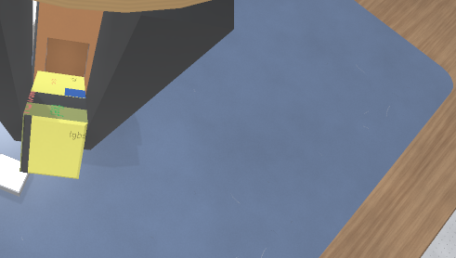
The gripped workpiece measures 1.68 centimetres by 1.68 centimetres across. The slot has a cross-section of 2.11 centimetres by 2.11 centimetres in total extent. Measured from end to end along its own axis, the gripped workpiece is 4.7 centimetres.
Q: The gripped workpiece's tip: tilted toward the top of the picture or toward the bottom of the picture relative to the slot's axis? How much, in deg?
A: 0°

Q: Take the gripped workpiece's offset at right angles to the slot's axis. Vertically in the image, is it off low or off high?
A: High
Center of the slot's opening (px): (66,62)
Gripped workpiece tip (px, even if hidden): (58,96)
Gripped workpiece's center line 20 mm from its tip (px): (56,114)
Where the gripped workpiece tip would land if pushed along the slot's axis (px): (62,60)
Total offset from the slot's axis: 2.0 mm
